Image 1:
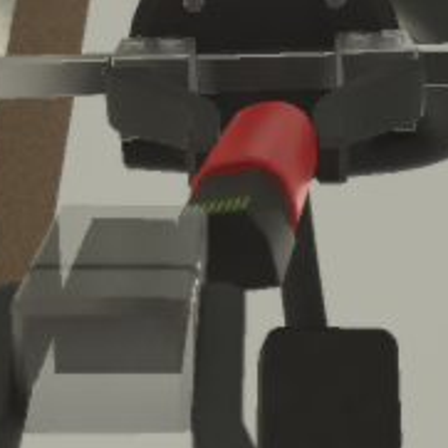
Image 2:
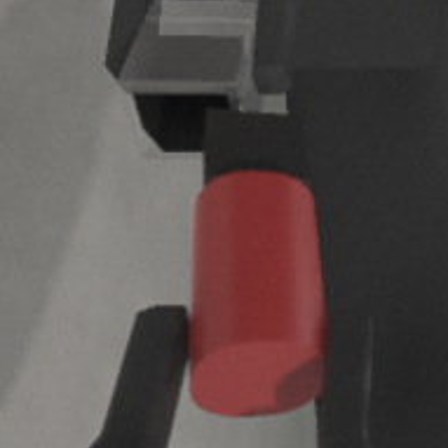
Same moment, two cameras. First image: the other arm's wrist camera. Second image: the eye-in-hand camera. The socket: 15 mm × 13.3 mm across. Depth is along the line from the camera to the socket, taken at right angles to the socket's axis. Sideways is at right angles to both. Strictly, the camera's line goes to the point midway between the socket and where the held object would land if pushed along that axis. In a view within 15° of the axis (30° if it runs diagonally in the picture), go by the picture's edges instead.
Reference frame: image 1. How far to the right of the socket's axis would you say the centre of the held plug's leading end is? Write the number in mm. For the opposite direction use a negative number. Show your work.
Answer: Tip at (222, 254), socket at (134, 263)
Gap along the axis ≈ 5.6 mm
Pushed straight in, it lands at (220, 273)
Its miss has a component of 86.7 px right
Scale that way ≈ 7.46 px/mm
Offset = 86.7 / 7.46 = 11.6 mm
Final answer: 11.6
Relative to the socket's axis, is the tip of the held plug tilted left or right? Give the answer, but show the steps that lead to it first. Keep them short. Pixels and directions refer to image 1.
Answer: Tip at (222, 254)
30 mm back along its center line: (259, 173)
If it were straight, that would be at (229, 172)
The difference has a component of 29.3 px right
At about 5.78 px/mm, that's 29.3 / 5.78 = 5.1 mm
Its rear end leans asin(5.1 / 30) = 10° that way, so its tip points left
Final answer: Left
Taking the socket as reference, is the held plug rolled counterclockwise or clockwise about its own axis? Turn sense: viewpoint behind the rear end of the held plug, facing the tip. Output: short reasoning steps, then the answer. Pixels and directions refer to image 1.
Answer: Across its tip, its midline runs from (173, 260) to (271, 247)
Matched to the socket, that would run from (172, 249) to (272, 258)
So it's rolled about 13° clockwise
Final answer: Clockwise
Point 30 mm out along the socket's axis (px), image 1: (158, 175)
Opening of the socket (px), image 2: (187, 123)
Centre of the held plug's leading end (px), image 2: (251, 140)
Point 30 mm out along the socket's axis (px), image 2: (143, 267)
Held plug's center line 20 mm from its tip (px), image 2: (254, 234)
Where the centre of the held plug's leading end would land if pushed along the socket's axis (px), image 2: (256, 117)
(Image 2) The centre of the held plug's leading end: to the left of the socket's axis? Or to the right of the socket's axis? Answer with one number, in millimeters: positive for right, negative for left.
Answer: 10.4
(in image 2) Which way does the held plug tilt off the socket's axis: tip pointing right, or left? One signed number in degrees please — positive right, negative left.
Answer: -9
